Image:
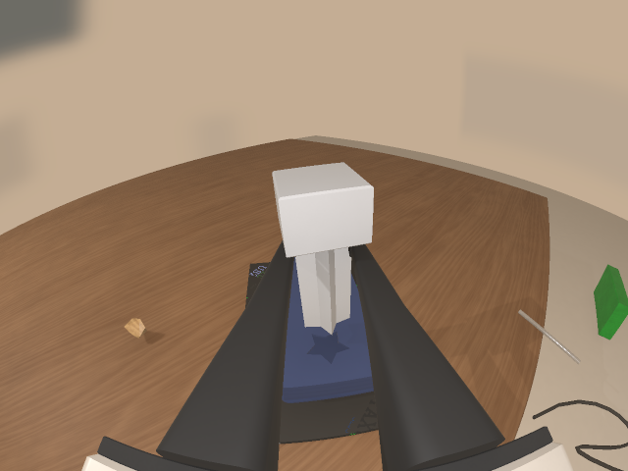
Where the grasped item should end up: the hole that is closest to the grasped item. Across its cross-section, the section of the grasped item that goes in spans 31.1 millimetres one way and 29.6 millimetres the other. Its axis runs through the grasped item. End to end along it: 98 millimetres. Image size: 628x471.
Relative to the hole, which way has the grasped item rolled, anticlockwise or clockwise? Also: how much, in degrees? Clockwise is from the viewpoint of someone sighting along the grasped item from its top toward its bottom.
Anticlockwise, 4 degrees

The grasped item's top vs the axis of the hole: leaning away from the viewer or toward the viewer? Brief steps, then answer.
If it were straight, the grasped item would be seen about 44° from end-on
It's seen about 42° from end-on
Its top leans 44 - 42 = 2° toward the viewer, so its bottom points away from the viewer
Final answer: Toward

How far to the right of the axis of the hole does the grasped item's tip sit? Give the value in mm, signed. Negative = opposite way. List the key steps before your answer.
Bottom at (326, 317), hole at (327, 346)
Gap along the axis ≈ 23.8 mm
Pushed straight in, it lands at (325, 338)
Its miss has a component of 1.6 px to the left
Scale that way ≈ 1.36 px/mm
Offset = 1.6 / 1.36 = 1.2 mm
Final answer: -1.2

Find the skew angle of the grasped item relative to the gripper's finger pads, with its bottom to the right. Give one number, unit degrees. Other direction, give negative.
+4

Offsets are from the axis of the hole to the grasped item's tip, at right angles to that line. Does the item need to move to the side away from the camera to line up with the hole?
No

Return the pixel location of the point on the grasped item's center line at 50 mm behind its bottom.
(322, 258)

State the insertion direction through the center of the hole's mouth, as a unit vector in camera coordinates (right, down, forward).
[0.02, 0.87, 0.49]
